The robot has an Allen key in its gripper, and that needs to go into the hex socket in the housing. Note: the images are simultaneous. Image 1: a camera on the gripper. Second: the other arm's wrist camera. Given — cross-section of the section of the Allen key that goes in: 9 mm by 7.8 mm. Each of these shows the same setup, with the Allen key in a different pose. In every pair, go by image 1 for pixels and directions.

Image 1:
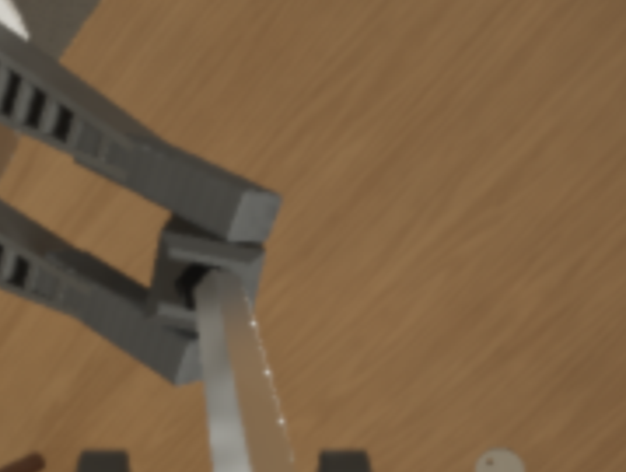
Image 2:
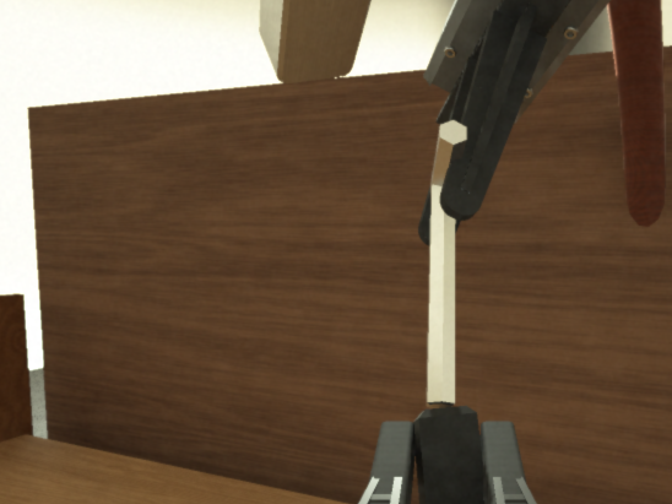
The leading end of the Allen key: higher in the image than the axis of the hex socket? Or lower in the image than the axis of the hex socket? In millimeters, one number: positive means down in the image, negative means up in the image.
0.6

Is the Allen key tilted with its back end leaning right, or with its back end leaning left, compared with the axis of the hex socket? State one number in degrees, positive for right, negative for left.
4.0

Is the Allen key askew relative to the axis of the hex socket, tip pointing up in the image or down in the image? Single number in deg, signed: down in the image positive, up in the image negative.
-8.0

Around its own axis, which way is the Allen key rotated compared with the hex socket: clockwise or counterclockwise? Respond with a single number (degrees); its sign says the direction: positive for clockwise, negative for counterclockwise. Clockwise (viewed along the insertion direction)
1.1

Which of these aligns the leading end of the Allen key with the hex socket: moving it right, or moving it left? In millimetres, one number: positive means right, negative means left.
-3.1

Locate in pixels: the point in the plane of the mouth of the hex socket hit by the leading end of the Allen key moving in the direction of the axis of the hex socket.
(220, 291)

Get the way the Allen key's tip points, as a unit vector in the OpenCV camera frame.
[-0.07, -0.44, 0.90]

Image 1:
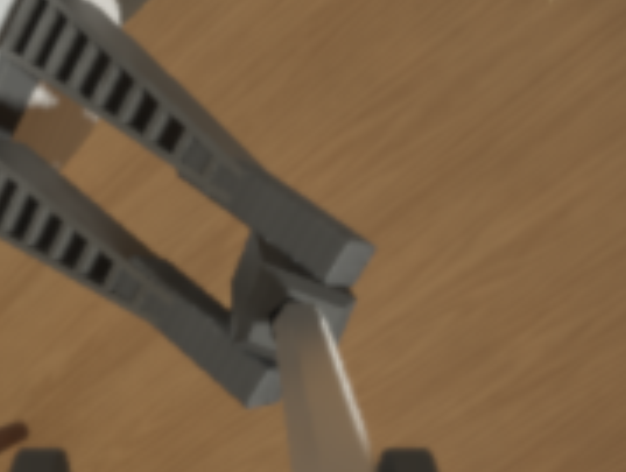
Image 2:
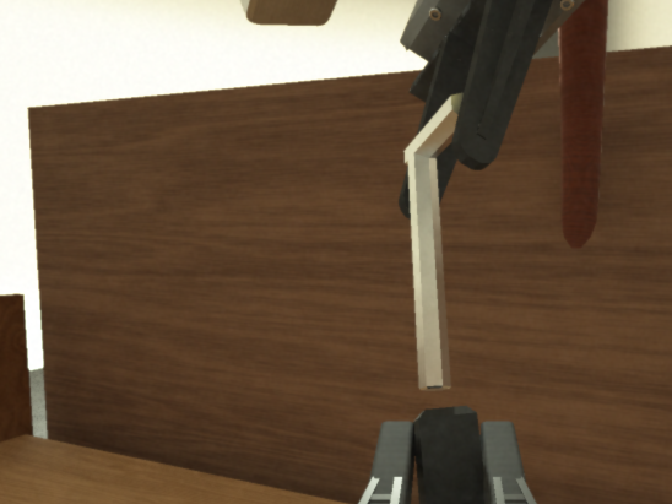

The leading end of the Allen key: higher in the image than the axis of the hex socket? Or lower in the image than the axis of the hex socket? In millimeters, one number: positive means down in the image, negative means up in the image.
-1.3

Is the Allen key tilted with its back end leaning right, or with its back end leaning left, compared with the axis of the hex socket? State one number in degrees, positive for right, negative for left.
-1.0

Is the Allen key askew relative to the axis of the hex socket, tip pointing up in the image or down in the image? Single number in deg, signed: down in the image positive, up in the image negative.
-2.0

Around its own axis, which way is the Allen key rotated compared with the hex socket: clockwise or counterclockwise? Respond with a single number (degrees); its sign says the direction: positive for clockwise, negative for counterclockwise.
-20.5

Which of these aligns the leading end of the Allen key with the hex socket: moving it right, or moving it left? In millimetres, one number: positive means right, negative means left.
-0.5

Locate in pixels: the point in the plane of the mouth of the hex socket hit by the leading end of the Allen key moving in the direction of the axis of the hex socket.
(297, 315)

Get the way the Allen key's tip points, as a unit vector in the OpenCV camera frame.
[0.02, -0.35, 0.94]

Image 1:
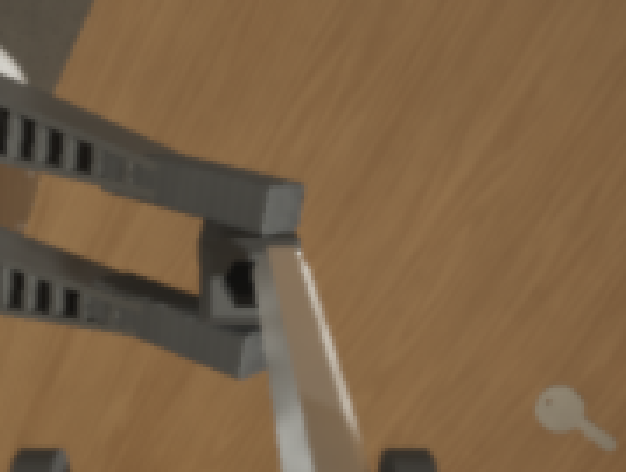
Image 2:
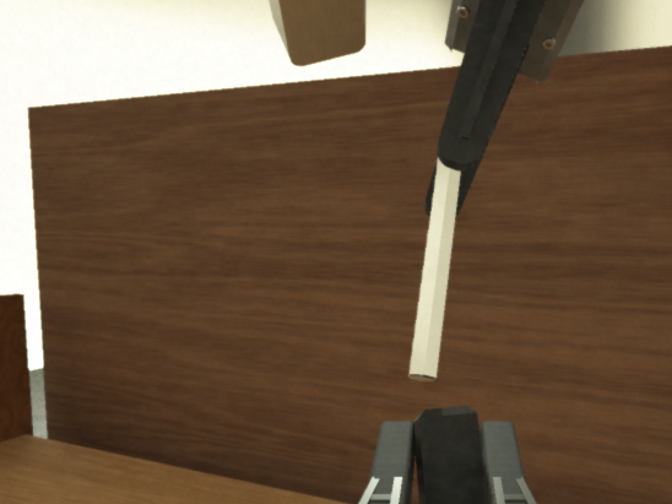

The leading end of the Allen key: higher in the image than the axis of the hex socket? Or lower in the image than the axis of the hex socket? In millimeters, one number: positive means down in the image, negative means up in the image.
-4.4

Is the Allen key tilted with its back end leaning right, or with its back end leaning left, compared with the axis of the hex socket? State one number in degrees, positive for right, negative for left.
1.4

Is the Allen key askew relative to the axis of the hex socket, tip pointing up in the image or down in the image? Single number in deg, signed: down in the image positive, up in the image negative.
-12.5

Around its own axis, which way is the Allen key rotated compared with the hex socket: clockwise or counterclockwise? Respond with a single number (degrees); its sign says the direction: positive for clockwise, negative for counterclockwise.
0.5

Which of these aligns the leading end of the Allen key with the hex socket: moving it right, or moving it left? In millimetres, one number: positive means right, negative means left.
-4.9

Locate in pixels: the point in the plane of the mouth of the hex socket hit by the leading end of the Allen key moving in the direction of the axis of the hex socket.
(276, 259)

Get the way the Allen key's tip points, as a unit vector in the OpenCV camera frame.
[-0.02, -0.50, 0.86]

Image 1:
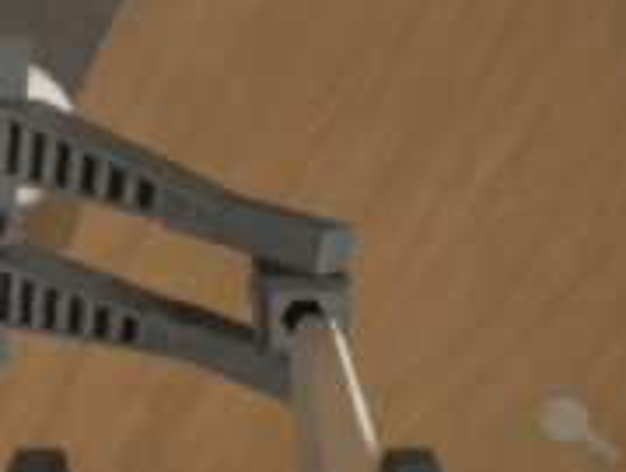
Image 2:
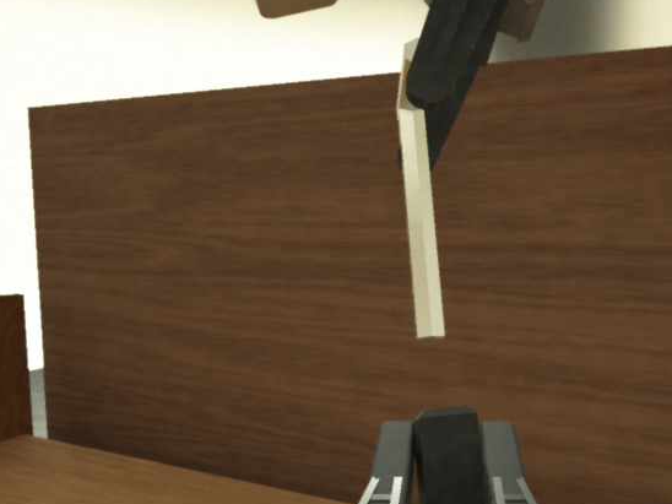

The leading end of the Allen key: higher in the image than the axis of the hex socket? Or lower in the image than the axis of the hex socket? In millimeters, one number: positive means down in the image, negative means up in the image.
-1.4

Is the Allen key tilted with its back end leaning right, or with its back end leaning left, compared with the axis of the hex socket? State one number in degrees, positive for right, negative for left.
-3.6

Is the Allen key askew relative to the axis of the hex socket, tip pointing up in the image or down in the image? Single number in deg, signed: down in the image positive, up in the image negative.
0.0

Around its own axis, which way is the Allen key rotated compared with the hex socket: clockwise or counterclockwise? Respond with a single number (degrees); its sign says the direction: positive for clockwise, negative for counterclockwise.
0.0

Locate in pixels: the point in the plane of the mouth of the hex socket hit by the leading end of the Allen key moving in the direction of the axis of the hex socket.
(304, 312)

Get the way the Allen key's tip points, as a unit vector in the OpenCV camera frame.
[0.06, -0.31, 0.95]
